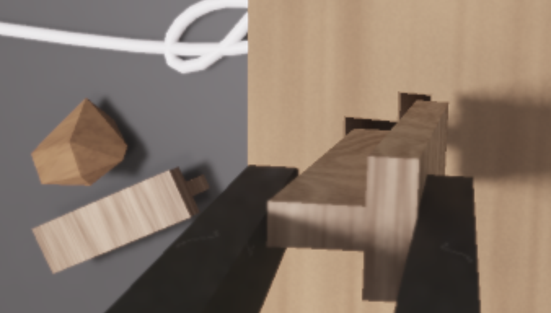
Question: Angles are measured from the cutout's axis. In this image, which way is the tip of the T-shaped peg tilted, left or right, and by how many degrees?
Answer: Left, 11 degrees
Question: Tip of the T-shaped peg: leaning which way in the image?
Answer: Left
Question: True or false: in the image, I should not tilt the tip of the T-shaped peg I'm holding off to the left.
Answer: True
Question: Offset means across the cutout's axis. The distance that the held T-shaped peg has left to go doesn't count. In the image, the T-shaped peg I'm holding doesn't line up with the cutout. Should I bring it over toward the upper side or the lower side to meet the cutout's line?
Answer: lower
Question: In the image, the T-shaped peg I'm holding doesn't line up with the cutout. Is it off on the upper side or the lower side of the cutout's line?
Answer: upper
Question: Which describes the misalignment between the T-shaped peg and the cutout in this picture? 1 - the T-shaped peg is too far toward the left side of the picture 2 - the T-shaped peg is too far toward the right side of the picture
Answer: 2
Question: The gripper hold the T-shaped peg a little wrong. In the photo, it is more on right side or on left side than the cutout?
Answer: Right side
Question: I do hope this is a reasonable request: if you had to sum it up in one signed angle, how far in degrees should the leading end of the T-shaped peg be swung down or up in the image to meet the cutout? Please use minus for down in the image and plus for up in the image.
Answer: +3°
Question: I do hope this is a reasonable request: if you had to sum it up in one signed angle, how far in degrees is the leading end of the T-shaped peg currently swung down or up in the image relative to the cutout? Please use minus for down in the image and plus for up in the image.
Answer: -3°
